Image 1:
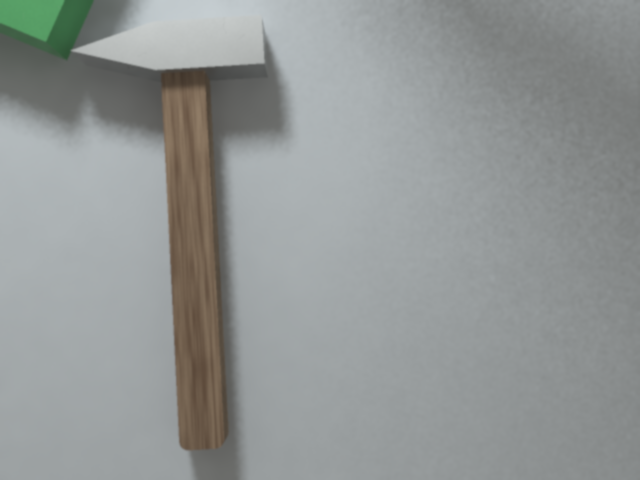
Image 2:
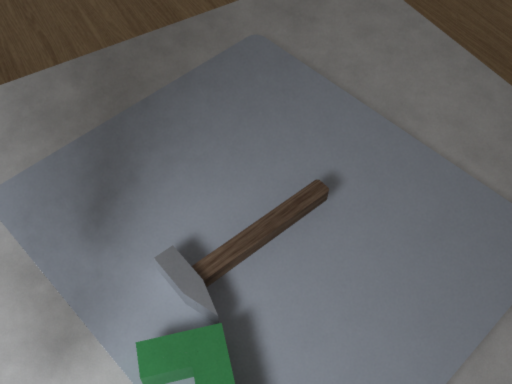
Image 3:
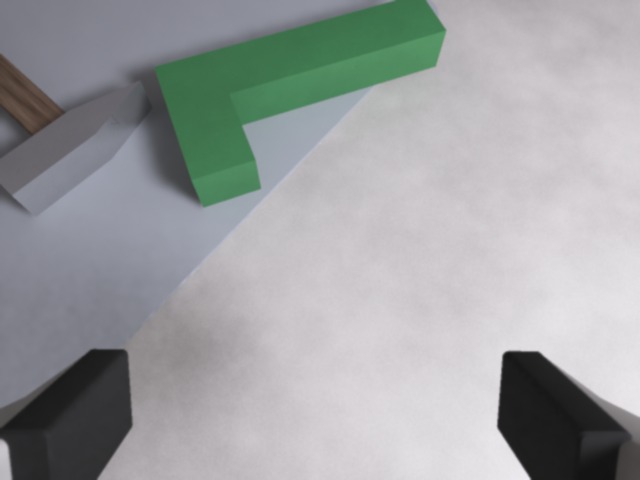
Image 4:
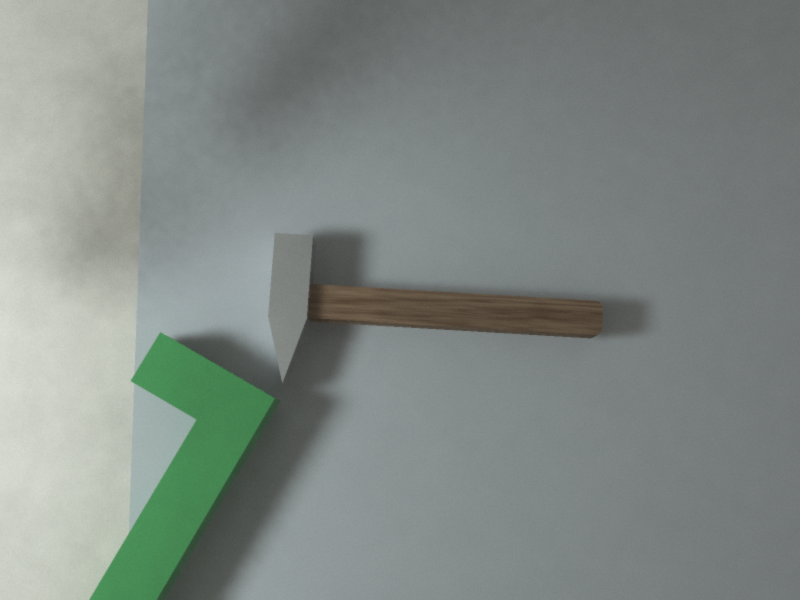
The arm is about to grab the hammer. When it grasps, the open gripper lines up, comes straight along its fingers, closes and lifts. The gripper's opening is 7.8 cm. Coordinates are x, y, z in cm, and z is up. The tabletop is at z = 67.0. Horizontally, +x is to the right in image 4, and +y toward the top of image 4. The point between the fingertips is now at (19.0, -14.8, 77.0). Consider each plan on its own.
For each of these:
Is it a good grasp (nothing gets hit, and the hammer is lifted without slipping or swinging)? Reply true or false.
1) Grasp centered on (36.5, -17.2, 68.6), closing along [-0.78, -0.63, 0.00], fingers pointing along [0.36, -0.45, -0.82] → false
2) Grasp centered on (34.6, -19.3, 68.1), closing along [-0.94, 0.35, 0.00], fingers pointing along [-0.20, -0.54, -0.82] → true
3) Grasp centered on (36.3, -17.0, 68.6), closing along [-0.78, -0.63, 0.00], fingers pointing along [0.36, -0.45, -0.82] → false
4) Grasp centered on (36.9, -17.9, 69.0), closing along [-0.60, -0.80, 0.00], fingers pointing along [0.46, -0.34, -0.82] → false
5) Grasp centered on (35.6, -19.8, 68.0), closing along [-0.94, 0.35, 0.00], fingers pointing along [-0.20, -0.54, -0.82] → true
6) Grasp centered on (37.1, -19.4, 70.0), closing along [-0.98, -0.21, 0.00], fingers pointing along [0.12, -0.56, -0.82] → false
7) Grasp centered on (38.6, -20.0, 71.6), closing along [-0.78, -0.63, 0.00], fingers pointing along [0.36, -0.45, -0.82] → false
